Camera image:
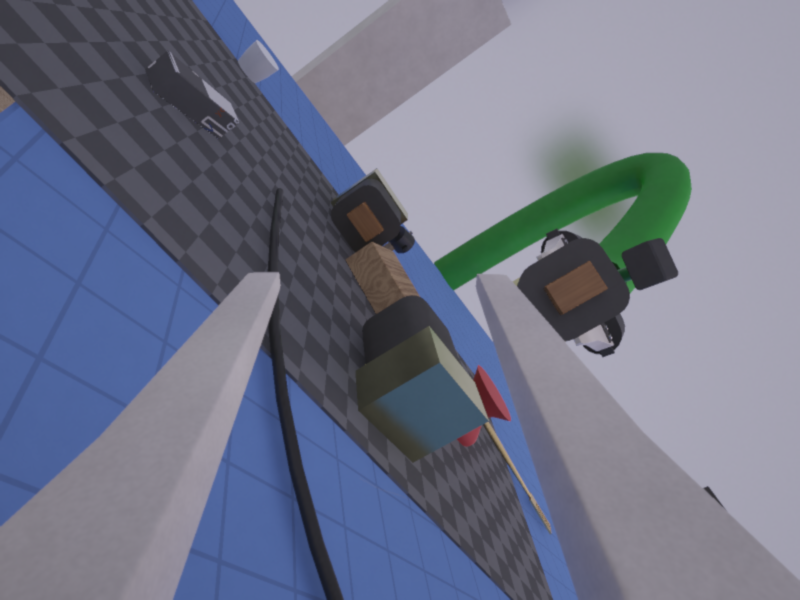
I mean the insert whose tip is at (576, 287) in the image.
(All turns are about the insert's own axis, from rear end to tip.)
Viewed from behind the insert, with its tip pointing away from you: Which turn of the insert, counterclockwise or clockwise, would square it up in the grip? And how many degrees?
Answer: counterclockwise, 7 deg
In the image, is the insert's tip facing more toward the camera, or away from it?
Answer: toward
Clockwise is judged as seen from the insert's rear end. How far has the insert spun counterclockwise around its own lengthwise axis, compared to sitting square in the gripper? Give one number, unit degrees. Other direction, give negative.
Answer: -7
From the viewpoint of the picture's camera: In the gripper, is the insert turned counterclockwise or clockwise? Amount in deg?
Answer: counterclockwise, 7 deg
